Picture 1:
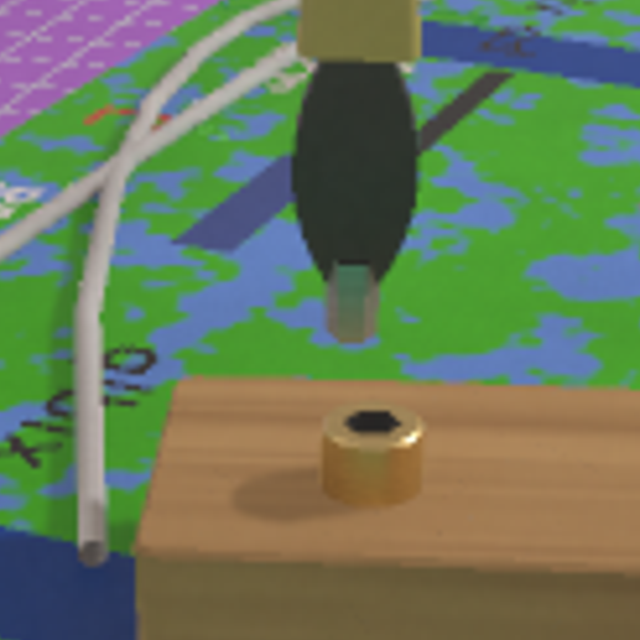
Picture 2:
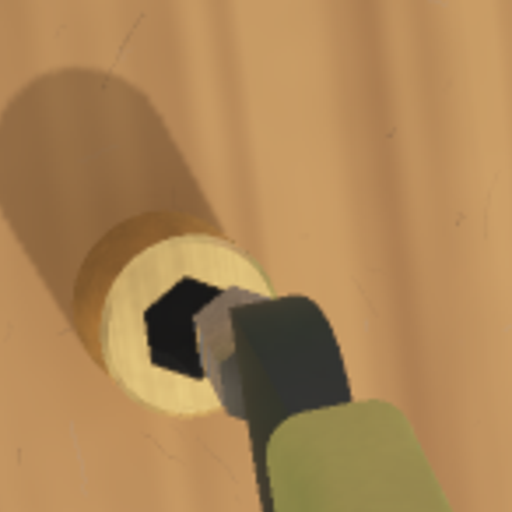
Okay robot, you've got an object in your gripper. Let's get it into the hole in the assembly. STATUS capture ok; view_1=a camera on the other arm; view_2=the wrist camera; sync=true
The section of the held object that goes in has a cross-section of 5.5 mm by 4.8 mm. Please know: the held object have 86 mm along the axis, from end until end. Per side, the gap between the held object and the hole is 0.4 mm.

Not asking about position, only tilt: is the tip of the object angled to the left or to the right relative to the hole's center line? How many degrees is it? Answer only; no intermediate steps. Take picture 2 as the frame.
right, 7°
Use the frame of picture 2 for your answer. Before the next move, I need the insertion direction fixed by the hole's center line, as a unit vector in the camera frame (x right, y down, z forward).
[-0.27, -0.31, 0.91]
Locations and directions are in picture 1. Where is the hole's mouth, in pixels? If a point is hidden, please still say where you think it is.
[372, 422]
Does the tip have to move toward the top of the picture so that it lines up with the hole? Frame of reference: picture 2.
no
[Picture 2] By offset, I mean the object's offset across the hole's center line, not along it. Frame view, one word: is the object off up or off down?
up
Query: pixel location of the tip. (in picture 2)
[238, 331]
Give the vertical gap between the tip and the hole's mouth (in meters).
0.0105 m
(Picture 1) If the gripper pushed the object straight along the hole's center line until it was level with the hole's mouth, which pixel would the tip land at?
[350, 421]
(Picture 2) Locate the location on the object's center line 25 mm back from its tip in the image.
[321, 476]
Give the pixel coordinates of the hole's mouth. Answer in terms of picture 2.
[192, 328]
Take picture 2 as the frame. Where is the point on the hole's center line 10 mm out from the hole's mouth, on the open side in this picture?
[239, 370]
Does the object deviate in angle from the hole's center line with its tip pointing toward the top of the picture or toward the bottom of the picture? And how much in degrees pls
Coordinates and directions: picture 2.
up, 2°
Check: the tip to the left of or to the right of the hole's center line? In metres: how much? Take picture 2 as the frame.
left, 0.0002 m
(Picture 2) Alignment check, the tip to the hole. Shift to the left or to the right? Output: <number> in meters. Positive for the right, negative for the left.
0.0002
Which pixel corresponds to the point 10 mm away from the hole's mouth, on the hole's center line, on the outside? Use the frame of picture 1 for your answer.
[373, 336]
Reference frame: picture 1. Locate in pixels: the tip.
[351, 331]
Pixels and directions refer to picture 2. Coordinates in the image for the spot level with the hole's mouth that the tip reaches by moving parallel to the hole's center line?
[188, 289]
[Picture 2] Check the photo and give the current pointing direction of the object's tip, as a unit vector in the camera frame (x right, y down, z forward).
[-0.15, -0.35, 0.92]
